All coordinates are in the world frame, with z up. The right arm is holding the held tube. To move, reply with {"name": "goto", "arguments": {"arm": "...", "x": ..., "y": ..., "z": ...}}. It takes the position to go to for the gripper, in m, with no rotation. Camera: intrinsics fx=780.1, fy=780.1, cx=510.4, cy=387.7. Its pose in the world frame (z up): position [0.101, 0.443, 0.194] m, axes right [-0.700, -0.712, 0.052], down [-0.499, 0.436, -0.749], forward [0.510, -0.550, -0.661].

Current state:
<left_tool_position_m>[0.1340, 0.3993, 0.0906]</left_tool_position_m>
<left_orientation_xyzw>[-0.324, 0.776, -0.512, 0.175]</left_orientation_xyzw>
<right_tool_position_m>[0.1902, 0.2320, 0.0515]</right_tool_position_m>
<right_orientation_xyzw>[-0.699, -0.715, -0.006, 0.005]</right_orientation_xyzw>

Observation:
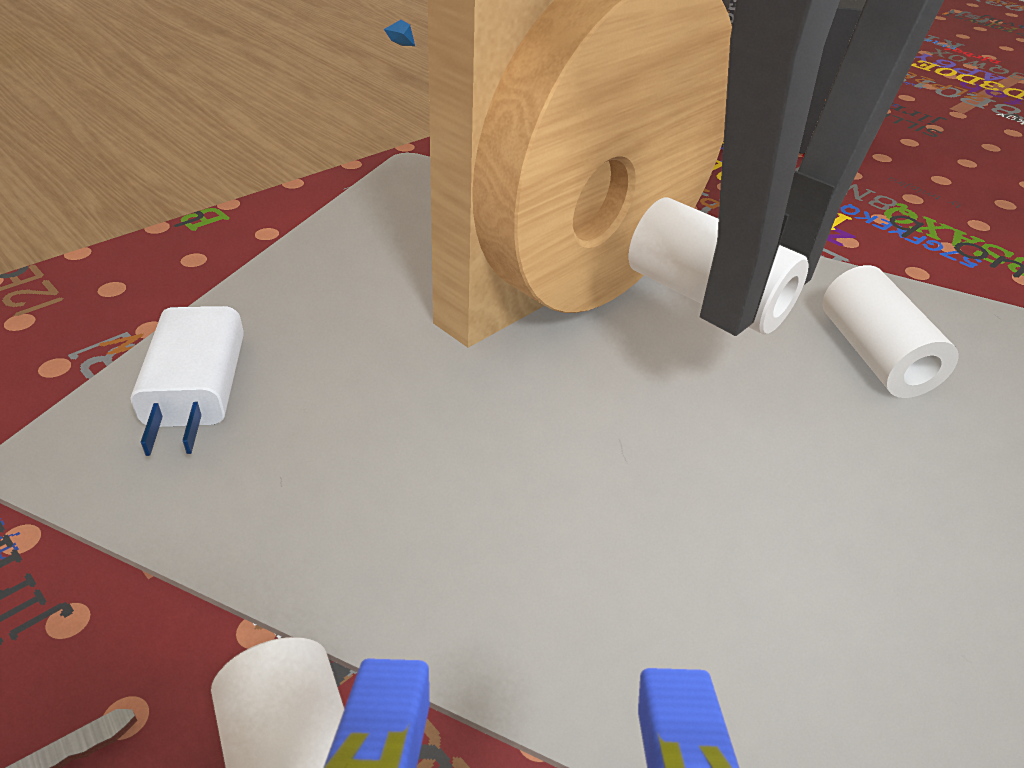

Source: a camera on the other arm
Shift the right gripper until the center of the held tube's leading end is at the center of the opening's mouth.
{"name": "goto", "arguments": {"arm": "right", "x": 0.2156, "y": 0.2280, "z": 0.0519}}
